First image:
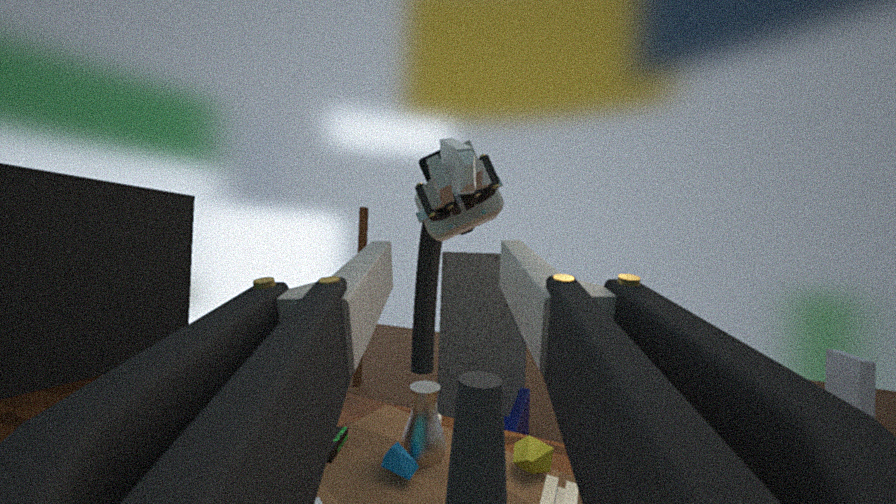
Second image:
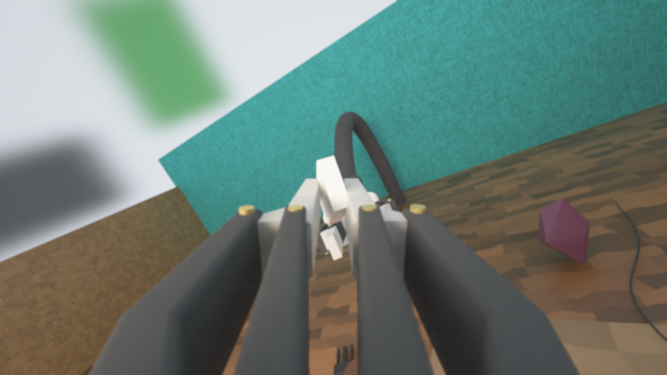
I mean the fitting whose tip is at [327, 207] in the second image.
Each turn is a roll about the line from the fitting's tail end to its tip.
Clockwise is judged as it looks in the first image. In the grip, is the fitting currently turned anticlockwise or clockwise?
clockwise

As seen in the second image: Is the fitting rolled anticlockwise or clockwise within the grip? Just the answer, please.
anticlockwise

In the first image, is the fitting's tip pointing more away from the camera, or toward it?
toward

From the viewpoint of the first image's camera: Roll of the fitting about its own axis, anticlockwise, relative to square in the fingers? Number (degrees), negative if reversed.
-18.1

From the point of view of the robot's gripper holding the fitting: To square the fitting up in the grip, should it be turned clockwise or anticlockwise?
clockwise
